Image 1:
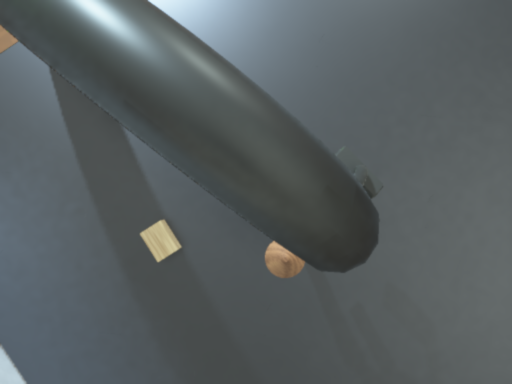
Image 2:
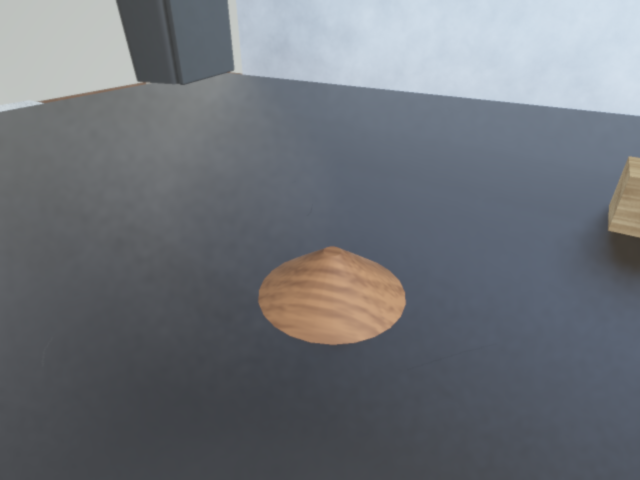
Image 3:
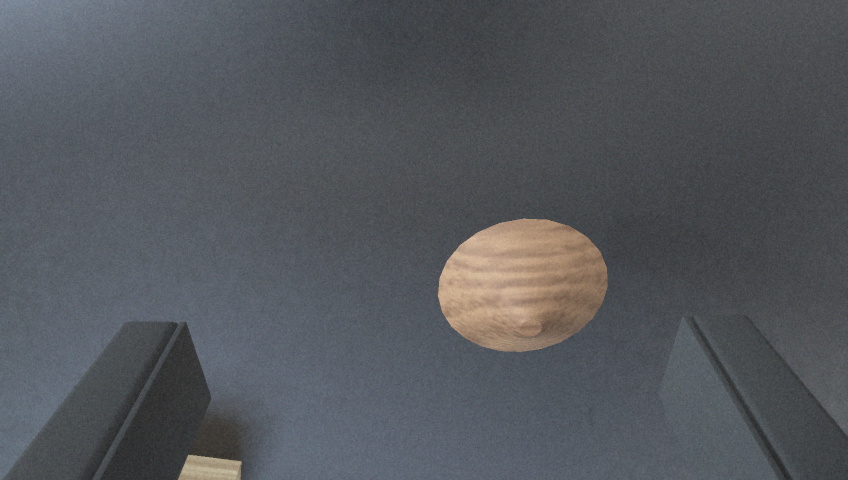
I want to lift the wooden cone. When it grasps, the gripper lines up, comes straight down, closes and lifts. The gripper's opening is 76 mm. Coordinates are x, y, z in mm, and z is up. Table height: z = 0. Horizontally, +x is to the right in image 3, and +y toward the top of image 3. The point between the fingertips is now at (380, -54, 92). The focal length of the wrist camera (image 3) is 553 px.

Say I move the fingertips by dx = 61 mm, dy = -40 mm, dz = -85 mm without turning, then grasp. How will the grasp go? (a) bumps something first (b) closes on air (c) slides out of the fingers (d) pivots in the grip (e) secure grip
a

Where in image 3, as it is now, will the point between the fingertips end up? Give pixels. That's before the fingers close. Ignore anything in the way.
(613, 260)

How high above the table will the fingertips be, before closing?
8 mm

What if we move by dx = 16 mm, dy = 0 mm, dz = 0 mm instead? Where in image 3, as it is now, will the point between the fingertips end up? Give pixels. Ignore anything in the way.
(531, 357)

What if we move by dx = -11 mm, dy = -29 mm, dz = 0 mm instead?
(376, 468)

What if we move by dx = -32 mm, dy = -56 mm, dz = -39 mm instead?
(312, 399)
